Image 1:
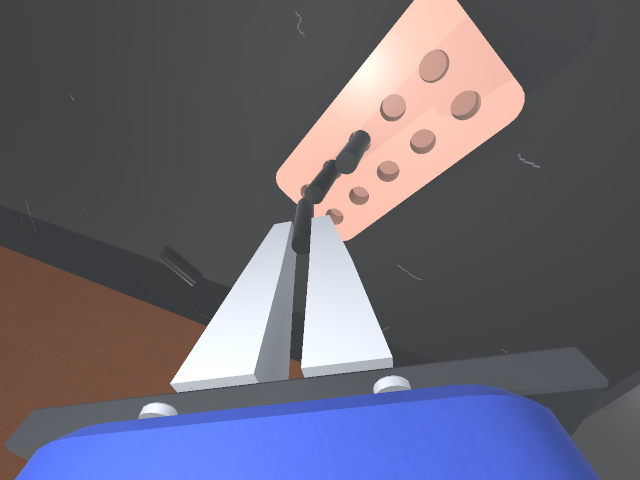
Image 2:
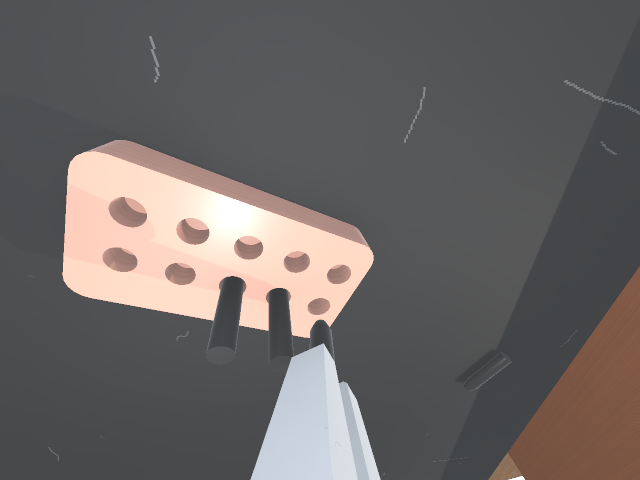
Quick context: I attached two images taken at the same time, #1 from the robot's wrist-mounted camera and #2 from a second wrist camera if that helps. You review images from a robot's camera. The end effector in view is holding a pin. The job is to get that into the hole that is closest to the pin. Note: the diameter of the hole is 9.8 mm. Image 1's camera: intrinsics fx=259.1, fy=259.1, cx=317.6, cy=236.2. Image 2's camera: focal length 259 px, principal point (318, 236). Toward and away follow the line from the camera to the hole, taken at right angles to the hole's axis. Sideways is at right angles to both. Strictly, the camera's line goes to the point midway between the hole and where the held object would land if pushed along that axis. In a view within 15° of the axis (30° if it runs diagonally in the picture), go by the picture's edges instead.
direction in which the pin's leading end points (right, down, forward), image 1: [-0.01, -0.52, 0.86]
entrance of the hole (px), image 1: (309, 193)
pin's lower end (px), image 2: (320, 325)
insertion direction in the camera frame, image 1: [0.29, -0.55, 0.78]
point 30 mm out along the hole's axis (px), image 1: (286, 222)
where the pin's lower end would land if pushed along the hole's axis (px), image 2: (316, 304)
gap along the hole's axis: 10.9 mm
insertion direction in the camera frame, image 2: [-0.16, -0.51, 0.85]
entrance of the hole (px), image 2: (318, 306)

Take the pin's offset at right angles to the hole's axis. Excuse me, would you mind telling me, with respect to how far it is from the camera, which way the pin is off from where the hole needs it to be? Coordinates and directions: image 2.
Too near the camera
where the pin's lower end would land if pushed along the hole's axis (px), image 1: (312, 192)

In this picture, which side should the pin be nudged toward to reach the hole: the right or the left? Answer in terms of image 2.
It should be nudged toward the right.

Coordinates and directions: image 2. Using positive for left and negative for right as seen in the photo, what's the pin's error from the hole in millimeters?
+1.0 mm
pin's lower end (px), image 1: (305, 201)
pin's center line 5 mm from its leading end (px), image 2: (320, 333)

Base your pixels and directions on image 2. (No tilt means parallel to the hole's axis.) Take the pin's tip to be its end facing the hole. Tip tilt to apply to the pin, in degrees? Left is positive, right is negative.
+5°

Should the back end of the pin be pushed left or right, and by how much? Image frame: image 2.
Right, 5°
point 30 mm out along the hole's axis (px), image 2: (334, 375)
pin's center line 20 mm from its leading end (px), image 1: (304, 221)

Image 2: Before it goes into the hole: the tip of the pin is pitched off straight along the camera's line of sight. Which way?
Away from the lens

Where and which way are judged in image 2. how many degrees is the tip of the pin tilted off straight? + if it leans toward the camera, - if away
-17°
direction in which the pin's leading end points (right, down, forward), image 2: [-0.02, -0.26, 0.97]
